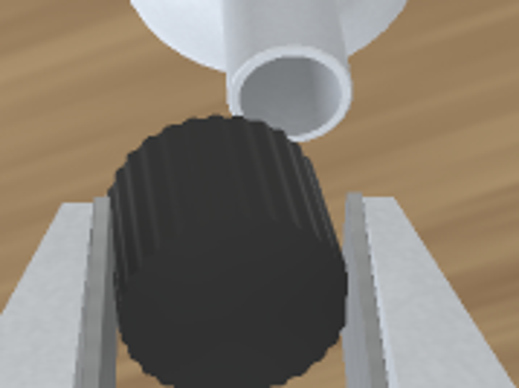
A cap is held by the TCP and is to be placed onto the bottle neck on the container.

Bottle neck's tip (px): (290, 97)
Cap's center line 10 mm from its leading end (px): (228, 276)
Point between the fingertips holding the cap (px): (228, 253)
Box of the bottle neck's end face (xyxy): [228, 47, 353, 144]
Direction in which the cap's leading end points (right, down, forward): [-0.13, -0.52, 0.84]
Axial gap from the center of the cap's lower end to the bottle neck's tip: 9.4 mm
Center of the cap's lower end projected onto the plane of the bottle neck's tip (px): (209, 135)
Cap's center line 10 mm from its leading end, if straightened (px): (217, 286)

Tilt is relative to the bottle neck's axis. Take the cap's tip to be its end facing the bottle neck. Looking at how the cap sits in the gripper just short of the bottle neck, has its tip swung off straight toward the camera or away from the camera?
Its tip has swung 5° away from the camera.

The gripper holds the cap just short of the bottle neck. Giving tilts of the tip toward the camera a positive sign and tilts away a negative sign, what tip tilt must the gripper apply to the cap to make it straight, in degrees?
+5°

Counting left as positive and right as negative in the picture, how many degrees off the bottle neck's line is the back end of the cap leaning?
-6°

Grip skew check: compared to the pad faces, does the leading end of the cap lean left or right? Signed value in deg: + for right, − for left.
-7

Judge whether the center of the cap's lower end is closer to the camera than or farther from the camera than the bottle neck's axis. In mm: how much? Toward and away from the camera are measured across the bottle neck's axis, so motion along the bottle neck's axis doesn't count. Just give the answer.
Farther, 3.7 mm

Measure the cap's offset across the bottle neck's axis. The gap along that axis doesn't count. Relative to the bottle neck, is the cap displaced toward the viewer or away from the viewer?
Away from the viewer
